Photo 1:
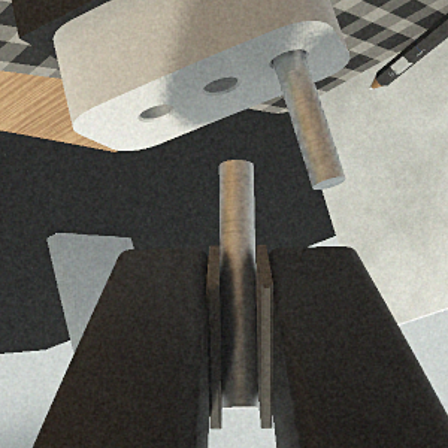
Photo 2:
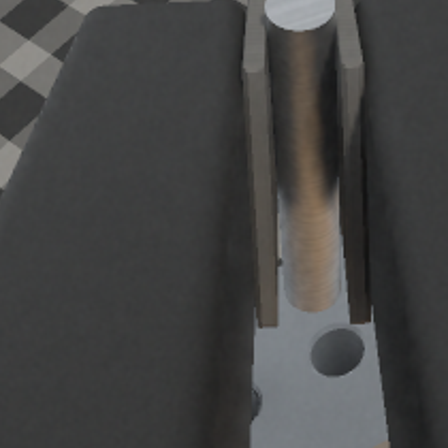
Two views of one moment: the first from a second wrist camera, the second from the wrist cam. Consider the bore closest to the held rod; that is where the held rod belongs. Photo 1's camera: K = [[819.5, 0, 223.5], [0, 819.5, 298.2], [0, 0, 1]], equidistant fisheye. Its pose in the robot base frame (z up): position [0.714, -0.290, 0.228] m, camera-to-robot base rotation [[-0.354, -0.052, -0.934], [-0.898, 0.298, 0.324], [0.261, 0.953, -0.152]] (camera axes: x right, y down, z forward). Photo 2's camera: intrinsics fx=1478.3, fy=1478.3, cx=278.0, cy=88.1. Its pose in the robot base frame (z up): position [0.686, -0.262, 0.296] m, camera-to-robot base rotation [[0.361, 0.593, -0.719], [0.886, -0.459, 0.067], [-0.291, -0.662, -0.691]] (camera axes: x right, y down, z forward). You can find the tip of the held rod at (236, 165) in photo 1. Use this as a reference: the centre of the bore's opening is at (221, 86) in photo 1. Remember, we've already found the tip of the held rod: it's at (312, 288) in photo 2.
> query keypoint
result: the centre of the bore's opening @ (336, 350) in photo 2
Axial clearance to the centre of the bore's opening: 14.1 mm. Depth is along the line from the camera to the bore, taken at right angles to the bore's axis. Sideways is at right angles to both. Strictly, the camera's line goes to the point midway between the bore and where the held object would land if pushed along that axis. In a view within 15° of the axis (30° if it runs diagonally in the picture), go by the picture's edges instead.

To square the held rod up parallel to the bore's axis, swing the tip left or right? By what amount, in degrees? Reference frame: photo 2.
13° right
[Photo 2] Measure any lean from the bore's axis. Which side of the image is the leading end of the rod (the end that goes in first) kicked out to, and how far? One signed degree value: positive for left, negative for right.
13°
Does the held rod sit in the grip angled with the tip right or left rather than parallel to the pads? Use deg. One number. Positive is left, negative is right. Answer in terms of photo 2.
0
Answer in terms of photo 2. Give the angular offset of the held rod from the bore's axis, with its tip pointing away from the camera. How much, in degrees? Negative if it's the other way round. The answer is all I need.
6
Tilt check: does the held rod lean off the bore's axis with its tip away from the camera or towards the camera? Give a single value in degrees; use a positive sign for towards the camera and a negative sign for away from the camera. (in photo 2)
-6
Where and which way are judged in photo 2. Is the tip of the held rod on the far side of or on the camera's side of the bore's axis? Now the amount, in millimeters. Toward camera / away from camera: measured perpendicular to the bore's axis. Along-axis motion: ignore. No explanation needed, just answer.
3.2 mm to the camera's side
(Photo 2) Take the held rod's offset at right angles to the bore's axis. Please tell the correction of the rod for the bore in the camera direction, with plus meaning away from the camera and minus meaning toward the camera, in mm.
+3.2 mm
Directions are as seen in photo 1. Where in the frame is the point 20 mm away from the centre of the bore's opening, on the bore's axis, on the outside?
(256, 205)
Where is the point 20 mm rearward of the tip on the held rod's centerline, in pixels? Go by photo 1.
(238, 299)
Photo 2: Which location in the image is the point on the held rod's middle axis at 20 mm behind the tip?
(306, 144)
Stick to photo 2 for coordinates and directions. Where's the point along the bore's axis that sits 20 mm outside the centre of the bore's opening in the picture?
(276, 227)
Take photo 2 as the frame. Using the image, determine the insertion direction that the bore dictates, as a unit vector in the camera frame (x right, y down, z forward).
[0.29, 0.66, 0.69]
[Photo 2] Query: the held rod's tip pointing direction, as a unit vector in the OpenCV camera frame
[0.04, 0.67, 0.74]
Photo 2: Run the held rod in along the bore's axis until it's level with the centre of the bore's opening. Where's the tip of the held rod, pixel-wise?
(352, 372)
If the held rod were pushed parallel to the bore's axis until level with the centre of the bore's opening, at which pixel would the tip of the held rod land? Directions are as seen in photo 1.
(211, 81)
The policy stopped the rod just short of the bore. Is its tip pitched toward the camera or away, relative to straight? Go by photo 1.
Its tip is pitched away from the camera.
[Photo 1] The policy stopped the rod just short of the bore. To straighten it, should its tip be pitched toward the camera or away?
Its tip should be pitched toward the camera.
